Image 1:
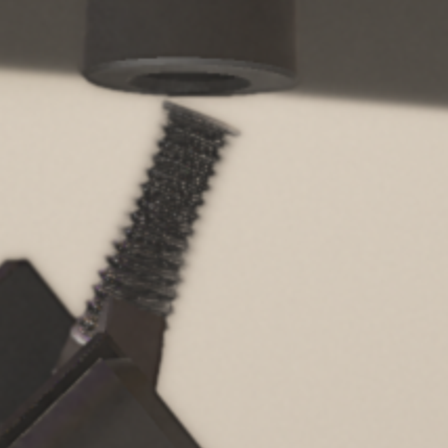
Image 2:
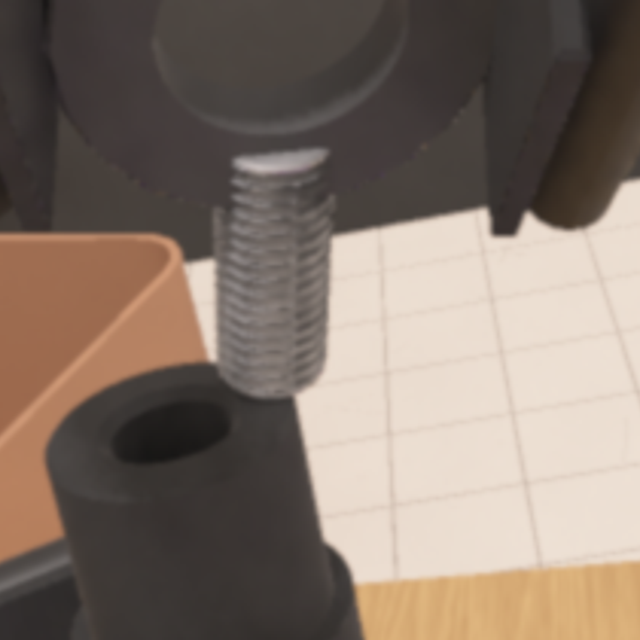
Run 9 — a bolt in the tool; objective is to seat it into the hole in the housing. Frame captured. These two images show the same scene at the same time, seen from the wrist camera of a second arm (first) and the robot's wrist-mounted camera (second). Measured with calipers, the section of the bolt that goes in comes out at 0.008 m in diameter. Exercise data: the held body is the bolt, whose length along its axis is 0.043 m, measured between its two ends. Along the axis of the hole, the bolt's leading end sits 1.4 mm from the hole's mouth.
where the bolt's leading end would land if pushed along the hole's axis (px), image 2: [275, 378]
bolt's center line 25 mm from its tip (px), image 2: [274, 68]
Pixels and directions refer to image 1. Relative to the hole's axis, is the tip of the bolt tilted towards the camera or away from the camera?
towards
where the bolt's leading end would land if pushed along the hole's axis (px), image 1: [202, 98]
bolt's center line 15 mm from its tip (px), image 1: [137, 286]
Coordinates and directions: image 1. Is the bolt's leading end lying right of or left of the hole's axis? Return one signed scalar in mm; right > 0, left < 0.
1
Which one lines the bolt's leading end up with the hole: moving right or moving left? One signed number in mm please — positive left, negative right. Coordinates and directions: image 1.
1
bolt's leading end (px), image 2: [271, 360]
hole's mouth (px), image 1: [189, 82]
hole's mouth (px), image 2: [169, 422]
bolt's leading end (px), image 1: [202, 115]
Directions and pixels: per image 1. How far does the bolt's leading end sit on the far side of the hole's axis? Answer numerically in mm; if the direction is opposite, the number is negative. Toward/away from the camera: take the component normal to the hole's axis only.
8
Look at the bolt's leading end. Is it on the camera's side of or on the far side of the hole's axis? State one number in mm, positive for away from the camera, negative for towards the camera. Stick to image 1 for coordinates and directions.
8
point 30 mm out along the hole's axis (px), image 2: [71, 3]
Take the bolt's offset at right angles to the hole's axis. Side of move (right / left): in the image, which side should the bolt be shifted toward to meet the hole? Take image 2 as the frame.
Left
